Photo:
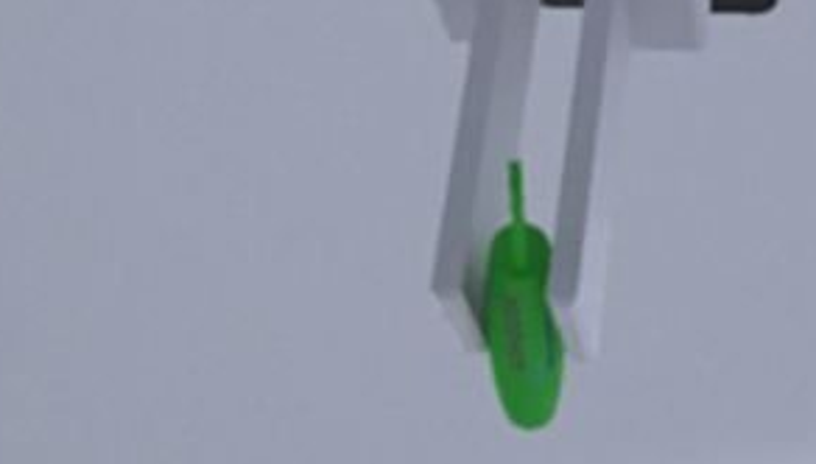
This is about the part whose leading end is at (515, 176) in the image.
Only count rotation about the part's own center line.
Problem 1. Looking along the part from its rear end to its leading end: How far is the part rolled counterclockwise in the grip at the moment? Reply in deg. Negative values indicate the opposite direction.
-12
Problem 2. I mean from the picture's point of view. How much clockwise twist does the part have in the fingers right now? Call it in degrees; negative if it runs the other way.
-12
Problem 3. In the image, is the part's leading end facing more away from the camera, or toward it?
toward
